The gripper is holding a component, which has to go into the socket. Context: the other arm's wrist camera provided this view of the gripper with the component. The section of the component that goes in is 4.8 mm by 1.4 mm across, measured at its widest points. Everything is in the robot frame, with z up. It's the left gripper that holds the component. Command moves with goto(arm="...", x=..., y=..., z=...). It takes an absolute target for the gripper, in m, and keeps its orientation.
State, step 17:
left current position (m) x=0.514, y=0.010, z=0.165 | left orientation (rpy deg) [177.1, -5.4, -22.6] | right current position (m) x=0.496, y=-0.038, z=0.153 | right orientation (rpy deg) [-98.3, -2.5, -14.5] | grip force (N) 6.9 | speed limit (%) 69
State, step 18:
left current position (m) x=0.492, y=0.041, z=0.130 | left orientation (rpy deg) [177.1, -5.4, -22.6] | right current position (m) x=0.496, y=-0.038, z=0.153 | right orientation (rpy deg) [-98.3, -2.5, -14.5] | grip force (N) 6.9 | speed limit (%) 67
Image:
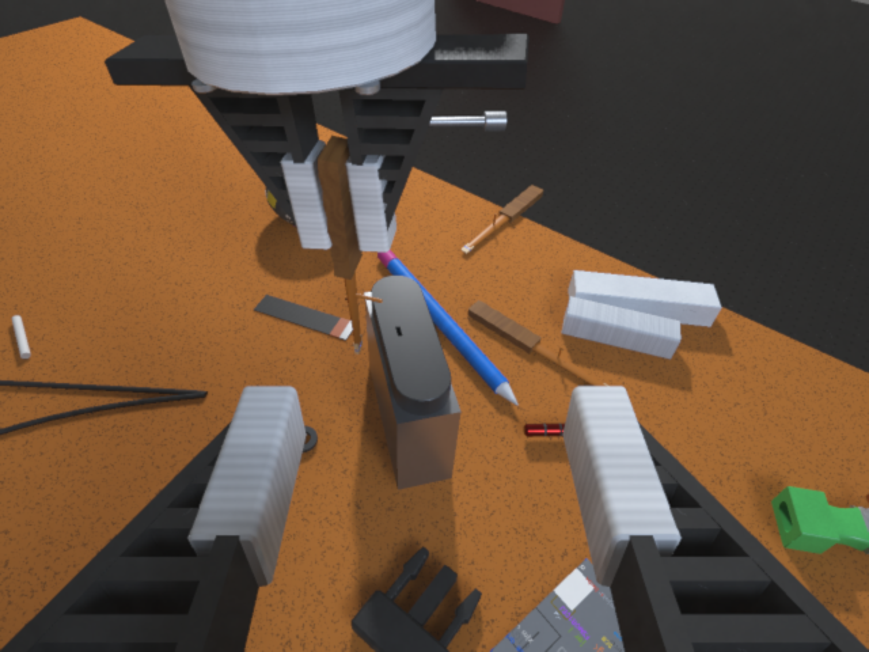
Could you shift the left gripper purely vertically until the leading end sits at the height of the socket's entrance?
goto(arm="left", x=0.492, y=0.041, z=0.125)
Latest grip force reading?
6.9 N
